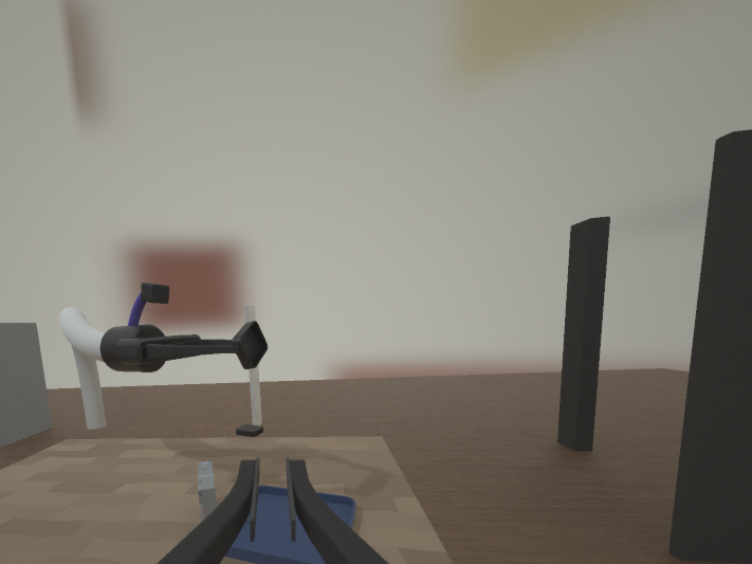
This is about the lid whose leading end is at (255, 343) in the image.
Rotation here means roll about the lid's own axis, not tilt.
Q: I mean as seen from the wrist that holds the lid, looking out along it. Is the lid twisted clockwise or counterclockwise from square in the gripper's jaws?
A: Clockwise
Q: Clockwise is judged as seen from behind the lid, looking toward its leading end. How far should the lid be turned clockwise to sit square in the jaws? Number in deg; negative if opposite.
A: -26
